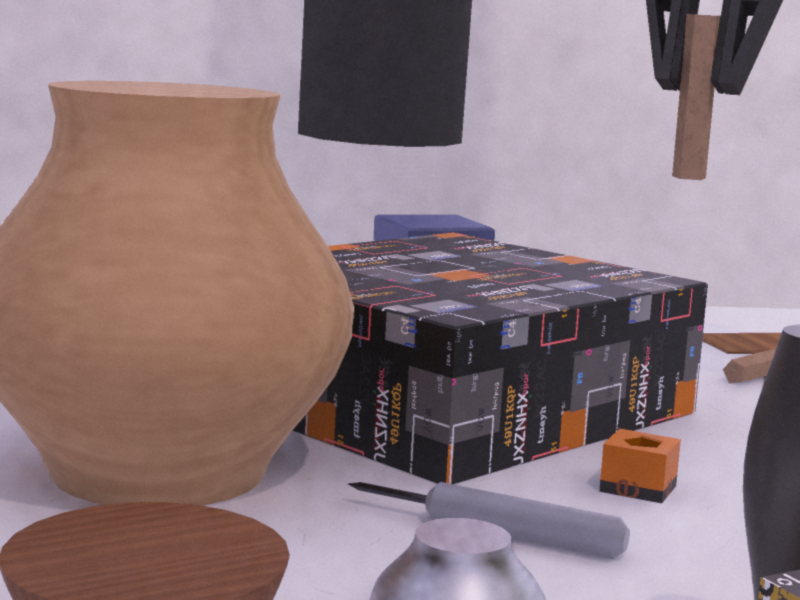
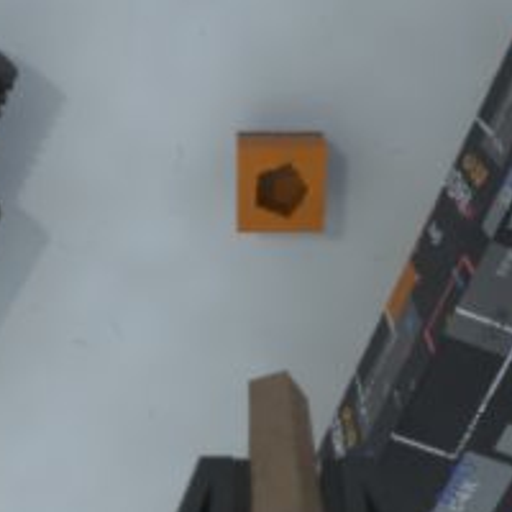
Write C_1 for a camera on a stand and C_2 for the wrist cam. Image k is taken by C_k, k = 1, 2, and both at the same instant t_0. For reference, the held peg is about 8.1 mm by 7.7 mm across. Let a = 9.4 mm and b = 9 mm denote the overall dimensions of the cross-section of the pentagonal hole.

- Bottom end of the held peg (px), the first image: (689, 177)
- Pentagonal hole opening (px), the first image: (642, 441)
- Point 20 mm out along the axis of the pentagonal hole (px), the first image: (649, 361)
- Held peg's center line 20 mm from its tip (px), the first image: (697, 93)
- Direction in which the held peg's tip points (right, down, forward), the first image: [-0.05, 0.97, 0.22]
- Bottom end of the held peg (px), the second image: (274, 398)
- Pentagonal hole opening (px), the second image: (281, 191)
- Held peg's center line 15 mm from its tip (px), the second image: (279, 452)
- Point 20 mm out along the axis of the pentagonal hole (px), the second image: (286, 225)
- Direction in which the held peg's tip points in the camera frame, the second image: [0.00, -0.49, 0.87]
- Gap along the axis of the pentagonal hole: 64 mm
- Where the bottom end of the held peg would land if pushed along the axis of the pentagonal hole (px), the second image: (261, 243)
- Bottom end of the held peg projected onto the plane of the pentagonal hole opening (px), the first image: (665, 434)
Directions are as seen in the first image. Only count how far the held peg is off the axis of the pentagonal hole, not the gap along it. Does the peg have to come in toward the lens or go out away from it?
in
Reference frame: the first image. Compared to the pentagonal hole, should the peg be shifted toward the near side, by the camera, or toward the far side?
Toward the near side, 8 mm.
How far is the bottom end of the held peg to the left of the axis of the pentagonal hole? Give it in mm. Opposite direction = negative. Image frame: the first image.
-5
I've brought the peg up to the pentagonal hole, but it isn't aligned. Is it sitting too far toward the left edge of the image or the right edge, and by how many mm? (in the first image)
The right edge, 5 mm
